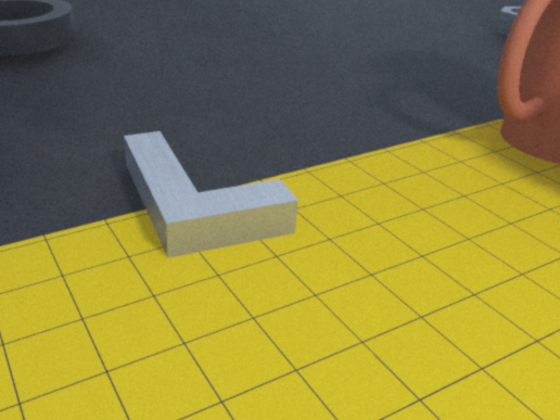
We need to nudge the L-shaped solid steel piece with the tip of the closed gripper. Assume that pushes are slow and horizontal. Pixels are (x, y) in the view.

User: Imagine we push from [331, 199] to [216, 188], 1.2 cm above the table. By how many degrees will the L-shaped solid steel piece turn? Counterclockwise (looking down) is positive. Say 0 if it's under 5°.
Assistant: 0

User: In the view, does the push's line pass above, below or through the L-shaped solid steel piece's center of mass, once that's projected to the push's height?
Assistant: Through it

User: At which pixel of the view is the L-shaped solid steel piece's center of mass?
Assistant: [188, 194]

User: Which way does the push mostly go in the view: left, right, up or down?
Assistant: left
